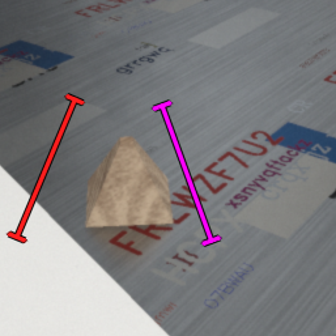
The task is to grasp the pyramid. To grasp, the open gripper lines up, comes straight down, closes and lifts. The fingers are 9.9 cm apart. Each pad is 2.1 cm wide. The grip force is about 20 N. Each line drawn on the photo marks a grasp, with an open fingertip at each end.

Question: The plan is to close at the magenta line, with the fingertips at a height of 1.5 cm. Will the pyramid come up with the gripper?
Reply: No.
